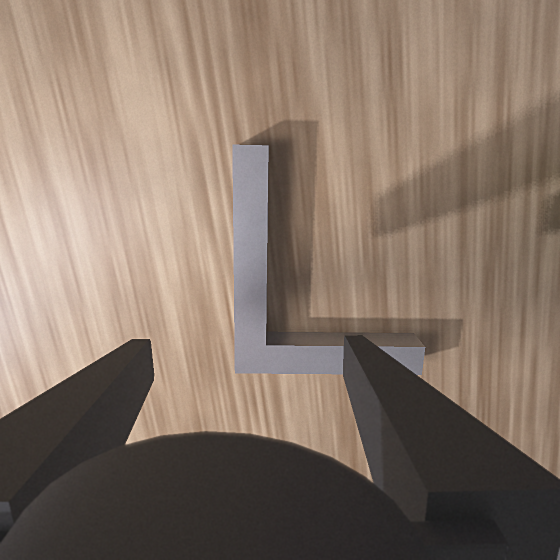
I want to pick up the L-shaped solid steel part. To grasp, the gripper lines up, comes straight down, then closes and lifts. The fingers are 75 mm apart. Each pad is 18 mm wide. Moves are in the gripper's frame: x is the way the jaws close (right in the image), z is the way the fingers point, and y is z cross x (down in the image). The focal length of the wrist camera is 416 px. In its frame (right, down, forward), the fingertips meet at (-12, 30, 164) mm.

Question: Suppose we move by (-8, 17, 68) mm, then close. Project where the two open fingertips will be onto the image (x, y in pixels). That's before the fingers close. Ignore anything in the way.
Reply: (174, 330) and (308, 328)

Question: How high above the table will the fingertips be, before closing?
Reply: 10 mm

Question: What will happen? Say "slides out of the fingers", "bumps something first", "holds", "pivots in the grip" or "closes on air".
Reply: bumps something first
